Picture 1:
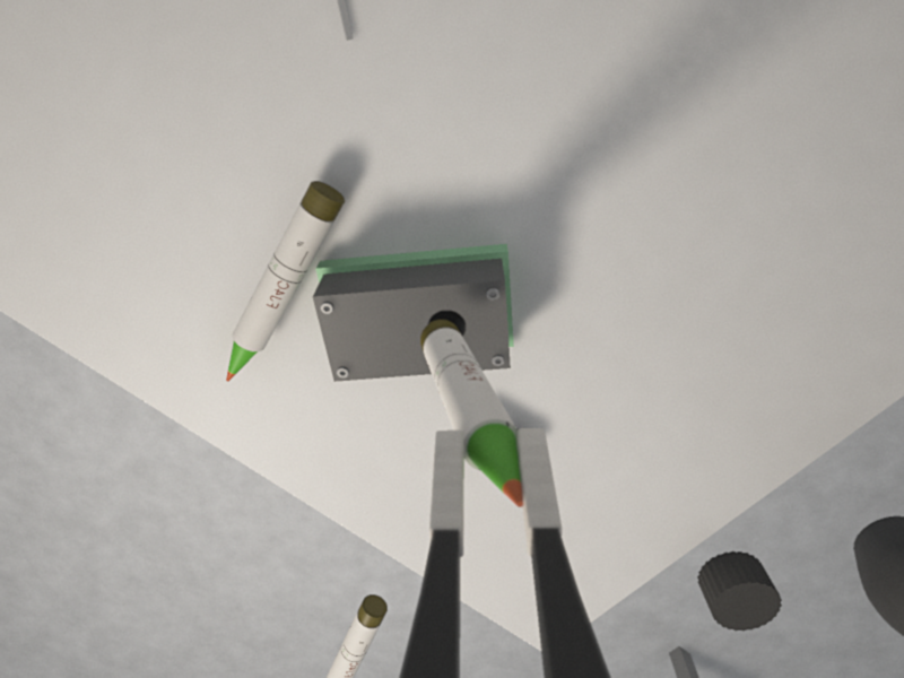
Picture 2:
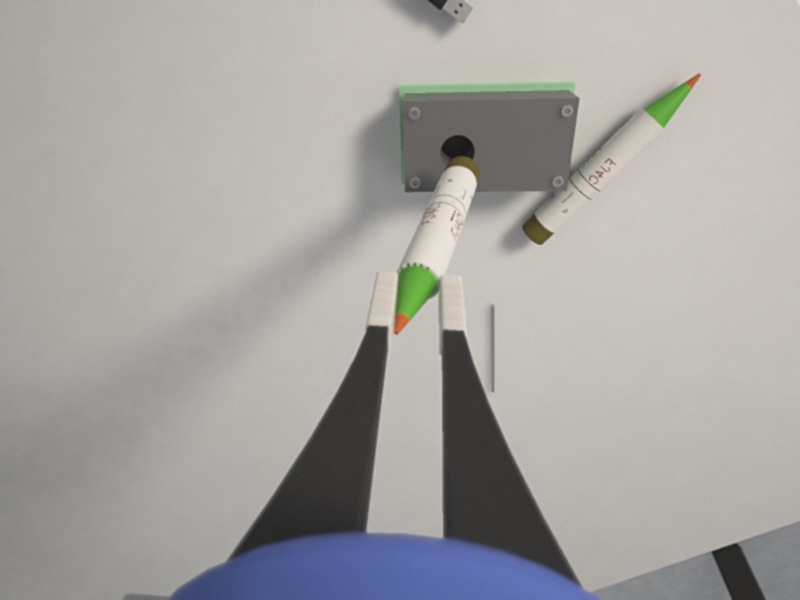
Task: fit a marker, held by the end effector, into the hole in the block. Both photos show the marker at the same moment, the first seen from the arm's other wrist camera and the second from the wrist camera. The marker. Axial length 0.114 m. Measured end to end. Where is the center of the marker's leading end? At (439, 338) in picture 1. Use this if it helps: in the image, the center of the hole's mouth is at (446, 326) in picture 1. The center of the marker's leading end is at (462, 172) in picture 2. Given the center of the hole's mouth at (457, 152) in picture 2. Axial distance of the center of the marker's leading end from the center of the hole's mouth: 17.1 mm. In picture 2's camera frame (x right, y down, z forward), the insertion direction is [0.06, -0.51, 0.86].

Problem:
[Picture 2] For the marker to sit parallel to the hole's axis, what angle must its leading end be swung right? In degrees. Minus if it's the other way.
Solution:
-14
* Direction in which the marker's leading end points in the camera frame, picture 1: [-0.19, -0.35, 0.92]
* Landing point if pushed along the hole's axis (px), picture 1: (441, 317)
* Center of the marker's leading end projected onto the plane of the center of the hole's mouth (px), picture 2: (461, 162)
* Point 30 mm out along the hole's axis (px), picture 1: (444, 364)
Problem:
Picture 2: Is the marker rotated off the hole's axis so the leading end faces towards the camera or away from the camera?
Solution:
Towards
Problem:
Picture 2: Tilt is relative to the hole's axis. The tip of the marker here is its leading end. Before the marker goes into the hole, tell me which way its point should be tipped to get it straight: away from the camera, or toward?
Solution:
Away
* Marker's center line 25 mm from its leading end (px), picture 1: (450, 361)
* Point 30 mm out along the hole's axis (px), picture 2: (460, 170)
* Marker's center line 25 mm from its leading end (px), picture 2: (452, 197)
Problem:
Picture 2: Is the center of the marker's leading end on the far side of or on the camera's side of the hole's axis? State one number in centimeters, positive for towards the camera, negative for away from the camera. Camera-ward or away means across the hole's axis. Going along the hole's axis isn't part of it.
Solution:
-0.5
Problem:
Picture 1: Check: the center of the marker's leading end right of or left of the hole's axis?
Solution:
Left
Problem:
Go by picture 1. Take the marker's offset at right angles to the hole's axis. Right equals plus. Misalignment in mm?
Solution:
-3 mm
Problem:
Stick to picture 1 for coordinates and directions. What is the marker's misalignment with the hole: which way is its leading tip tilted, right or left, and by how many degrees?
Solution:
Left, 11 degrees
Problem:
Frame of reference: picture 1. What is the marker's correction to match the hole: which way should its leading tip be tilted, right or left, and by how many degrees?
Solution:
Right, 11 degrees
